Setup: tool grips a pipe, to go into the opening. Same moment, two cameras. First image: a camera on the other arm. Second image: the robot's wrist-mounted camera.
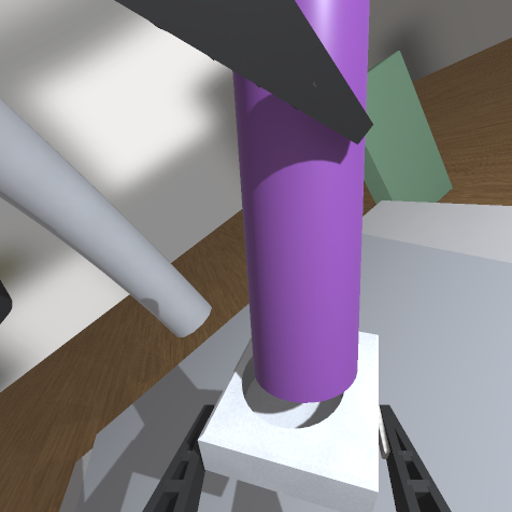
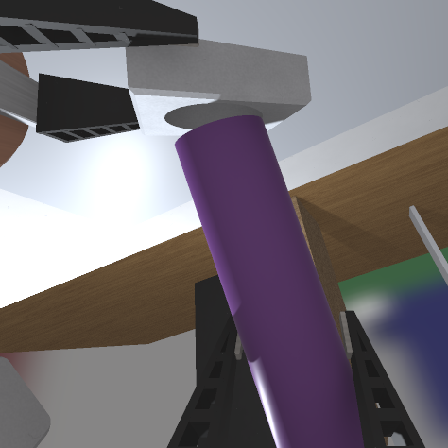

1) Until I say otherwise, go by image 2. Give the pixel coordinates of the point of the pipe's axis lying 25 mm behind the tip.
(239, 188)

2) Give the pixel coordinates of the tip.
(220, 134)

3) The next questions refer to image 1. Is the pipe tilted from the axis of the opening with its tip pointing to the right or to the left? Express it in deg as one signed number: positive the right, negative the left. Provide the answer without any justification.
2.8

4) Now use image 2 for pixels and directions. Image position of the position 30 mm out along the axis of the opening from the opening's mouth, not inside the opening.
(222, 191)

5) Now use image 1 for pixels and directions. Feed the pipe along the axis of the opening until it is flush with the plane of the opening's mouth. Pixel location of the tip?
(304, 374)

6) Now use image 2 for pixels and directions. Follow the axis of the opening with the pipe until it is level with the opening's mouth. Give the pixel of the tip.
(219, 121)

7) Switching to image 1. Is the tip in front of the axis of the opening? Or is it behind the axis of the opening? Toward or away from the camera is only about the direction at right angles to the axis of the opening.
behind

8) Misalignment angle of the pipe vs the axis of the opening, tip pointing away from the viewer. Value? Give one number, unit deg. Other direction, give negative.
-13.6

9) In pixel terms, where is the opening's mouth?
(293, 376)

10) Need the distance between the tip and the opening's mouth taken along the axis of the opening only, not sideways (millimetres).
5.5 mm

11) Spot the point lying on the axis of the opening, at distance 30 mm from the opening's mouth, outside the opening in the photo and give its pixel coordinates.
(294, 315)

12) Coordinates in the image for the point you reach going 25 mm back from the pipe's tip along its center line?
(304, 302)

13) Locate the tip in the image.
(305, 364)

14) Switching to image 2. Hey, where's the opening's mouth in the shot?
(215, 119)
